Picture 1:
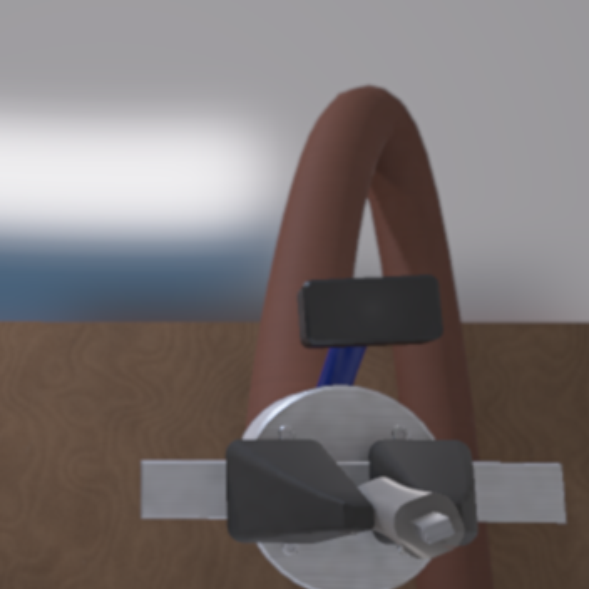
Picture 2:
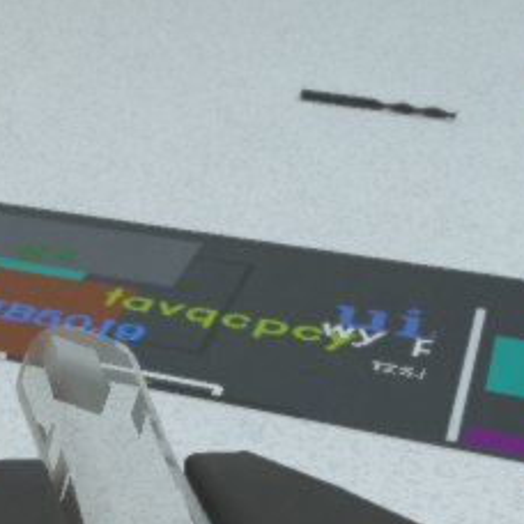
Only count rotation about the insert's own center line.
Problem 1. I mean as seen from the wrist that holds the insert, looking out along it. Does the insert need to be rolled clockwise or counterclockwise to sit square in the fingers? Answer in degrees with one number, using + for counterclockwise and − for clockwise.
+21.7
